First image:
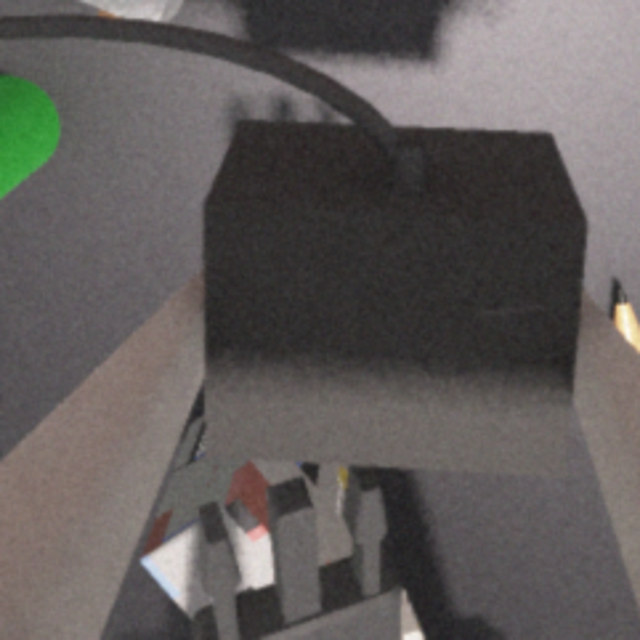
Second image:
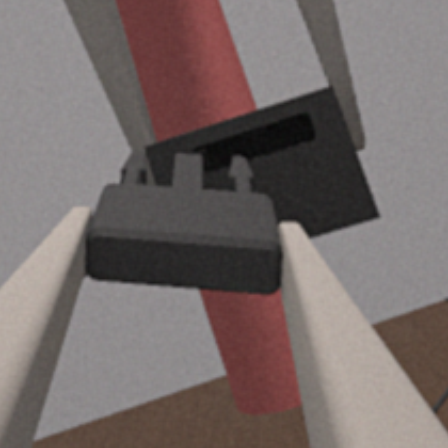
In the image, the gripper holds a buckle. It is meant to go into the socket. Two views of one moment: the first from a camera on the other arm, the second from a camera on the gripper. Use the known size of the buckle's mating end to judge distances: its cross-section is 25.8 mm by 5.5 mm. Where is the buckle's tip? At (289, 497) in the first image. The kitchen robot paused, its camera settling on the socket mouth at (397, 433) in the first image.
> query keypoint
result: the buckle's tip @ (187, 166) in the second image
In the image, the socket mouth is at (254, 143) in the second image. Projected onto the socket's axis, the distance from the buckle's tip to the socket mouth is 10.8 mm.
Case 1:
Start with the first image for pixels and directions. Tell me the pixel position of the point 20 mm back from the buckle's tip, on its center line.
(296, 585)
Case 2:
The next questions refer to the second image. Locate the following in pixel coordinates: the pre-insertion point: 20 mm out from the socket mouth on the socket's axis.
(247, 145)
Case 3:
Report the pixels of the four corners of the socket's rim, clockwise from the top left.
(191, 148), (308, 110), (318, 139), (200, 176)
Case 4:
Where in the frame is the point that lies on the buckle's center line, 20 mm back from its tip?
(186, 202)
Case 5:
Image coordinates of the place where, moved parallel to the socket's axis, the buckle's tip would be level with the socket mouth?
(194, 164)
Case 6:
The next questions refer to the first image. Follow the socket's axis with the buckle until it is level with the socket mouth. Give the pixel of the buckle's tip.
(290, 424)
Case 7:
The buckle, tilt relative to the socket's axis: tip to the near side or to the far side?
near side
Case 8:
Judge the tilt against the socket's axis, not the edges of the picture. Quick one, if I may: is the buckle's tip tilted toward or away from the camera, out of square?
Toward
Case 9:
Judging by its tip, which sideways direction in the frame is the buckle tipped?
Left
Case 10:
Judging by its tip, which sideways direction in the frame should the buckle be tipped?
Right
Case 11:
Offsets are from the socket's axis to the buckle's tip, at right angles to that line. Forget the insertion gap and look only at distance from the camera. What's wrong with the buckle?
Too far from the camera.
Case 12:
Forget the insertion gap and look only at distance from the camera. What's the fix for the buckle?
Move it toward the camera.
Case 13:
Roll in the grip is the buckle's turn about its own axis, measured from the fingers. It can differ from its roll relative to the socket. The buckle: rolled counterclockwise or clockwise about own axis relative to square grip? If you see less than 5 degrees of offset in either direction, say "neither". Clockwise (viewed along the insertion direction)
neither
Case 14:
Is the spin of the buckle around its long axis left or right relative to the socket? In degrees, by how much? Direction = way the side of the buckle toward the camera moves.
23 degrees right
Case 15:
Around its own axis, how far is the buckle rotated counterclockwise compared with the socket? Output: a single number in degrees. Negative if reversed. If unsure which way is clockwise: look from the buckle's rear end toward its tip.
-23
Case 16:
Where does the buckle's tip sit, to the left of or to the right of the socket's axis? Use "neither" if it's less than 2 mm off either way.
left
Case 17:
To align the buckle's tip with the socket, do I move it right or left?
right
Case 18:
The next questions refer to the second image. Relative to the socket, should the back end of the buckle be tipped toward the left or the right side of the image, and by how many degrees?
Toward the left side, 7 degrees
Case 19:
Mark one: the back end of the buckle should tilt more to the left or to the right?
left
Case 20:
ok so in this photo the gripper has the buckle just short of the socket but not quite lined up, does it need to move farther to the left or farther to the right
farther to the right
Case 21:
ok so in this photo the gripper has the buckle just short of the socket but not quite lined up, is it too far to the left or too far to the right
too far to the left
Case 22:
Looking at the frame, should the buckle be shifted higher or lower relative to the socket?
Higher
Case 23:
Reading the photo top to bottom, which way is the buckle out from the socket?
Toward the bottom
